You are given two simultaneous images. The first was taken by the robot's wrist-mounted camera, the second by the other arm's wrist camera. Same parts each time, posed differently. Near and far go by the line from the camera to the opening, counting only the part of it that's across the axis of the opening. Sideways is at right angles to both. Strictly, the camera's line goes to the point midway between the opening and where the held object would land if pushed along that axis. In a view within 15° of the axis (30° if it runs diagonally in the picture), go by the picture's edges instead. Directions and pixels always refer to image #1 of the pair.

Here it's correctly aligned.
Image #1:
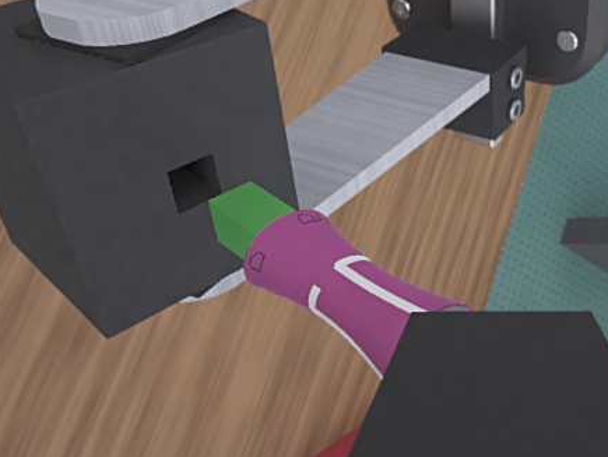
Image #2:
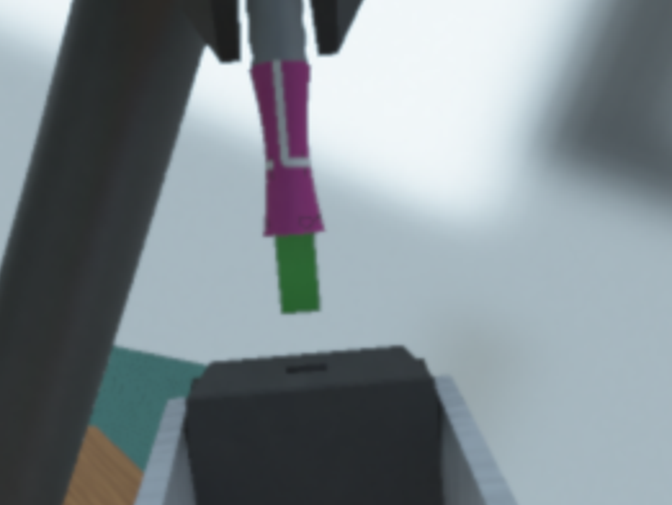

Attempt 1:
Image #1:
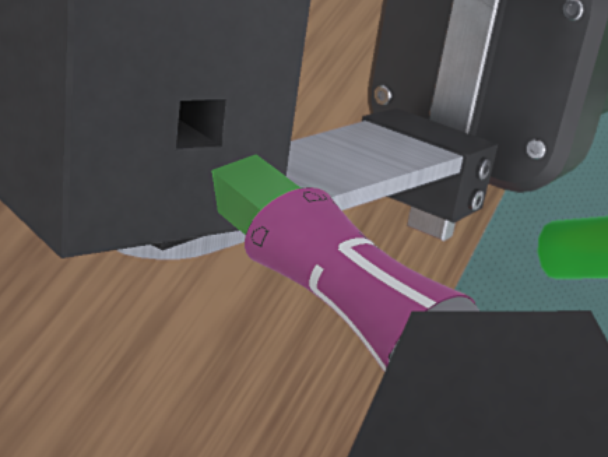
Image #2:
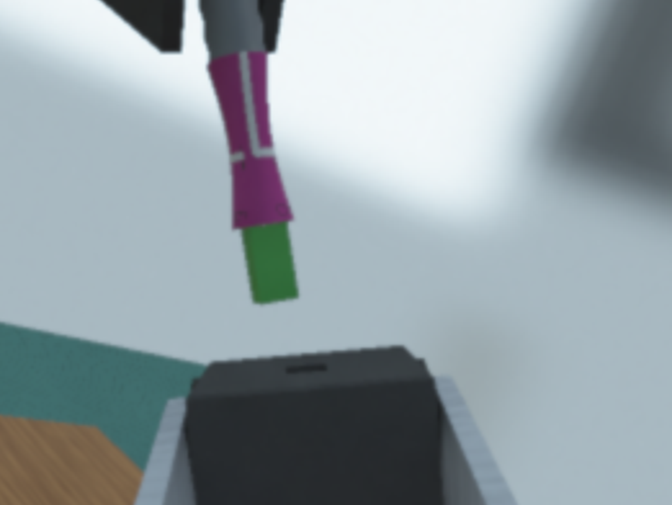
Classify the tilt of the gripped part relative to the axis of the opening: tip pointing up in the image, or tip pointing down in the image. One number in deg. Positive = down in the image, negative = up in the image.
-3
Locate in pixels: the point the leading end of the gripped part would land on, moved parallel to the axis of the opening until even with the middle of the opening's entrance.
(190, 152)
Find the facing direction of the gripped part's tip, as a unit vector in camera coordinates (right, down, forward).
[-0.72, -0.48, 0.51]
